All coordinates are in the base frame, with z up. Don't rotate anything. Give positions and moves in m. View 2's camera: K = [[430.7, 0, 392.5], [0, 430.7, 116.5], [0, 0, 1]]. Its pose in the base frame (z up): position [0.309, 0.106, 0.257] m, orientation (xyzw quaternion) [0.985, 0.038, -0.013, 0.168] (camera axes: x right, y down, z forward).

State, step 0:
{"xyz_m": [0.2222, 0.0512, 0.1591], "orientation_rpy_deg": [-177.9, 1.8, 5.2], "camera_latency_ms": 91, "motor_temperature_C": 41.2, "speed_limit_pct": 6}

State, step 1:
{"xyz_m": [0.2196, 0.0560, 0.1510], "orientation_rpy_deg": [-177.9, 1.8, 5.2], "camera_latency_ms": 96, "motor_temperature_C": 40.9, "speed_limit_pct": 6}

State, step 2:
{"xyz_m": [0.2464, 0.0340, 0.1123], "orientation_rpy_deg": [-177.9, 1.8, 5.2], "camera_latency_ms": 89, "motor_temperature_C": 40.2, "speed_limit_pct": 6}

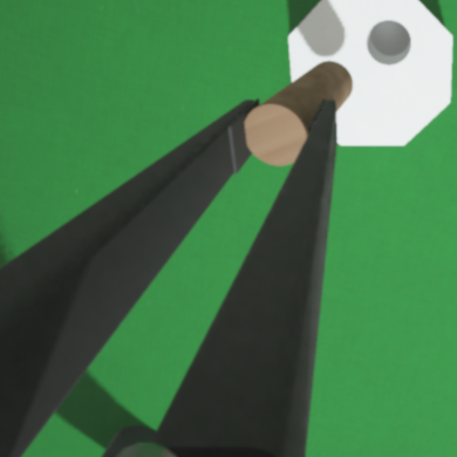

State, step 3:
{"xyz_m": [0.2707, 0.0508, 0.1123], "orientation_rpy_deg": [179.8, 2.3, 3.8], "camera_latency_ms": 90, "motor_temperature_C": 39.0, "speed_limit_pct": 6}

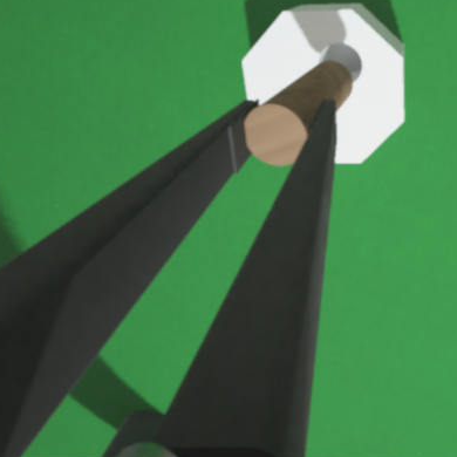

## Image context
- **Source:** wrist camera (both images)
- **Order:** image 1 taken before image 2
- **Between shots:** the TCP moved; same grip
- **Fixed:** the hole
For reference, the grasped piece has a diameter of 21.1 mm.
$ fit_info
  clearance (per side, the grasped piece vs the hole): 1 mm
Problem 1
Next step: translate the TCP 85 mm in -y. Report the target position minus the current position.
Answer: [0.0000, -0.0850, 0.0000]

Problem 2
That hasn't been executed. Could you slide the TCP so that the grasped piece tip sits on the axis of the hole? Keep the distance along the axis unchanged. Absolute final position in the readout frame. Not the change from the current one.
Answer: [0.2708, 0.0532, 0.1123]

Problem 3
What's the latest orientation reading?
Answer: [179.8, 2.3, 3.8]

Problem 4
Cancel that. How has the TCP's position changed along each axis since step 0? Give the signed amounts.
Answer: [0.0485, -0.0004, -0.0468]
